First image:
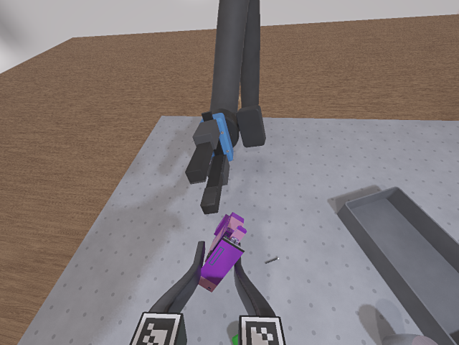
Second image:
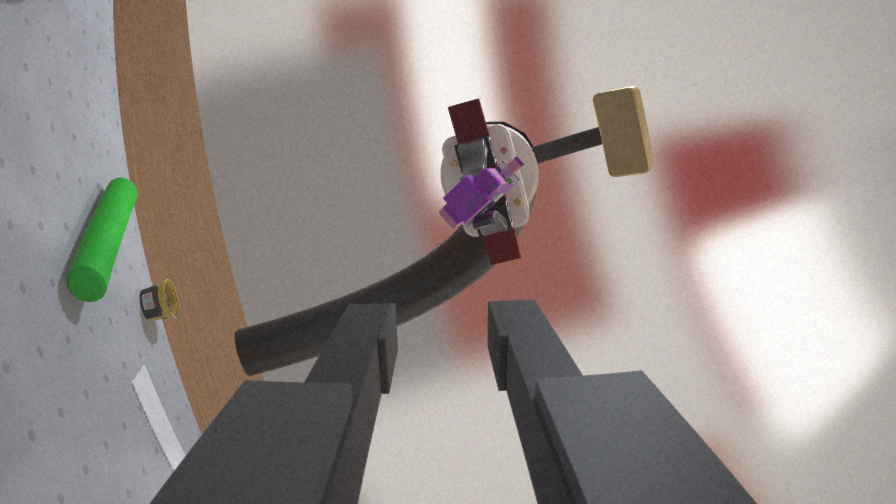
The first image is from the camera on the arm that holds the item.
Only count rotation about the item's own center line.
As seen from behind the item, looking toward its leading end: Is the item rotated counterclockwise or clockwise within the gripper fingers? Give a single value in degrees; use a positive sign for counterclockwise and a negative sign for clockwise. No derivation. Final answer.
-29
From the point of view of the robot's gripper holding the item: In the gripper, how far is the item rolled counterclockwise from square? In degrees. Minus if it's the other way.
-29
